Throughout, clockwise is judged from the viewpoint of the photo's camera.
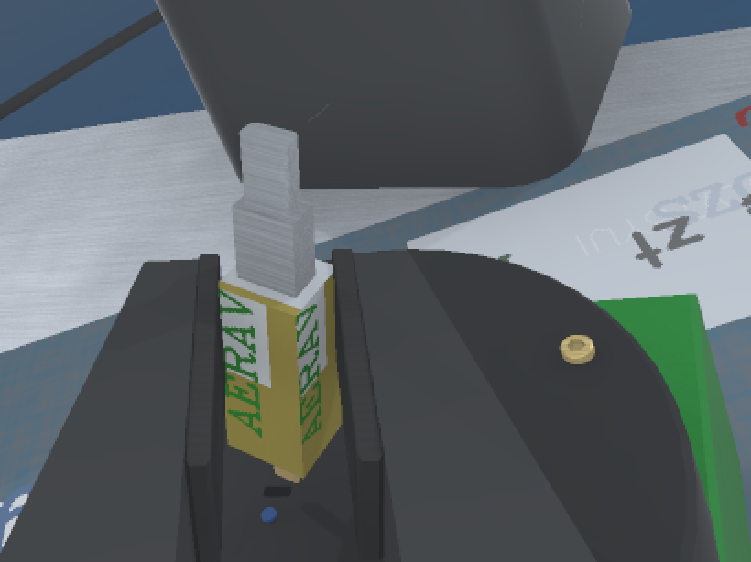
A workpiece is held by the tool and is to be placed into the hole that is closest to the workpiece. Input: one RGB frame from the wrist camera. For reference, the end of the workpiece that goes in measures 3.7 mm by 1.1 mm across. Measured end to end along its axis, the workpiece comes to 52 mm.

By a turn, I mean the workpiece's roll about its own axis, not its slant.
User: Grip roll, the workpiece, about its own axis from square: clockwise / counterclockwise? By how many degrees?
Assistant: clockwise, 32°
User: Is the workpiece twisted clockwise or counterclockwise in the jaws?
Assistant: clockwise
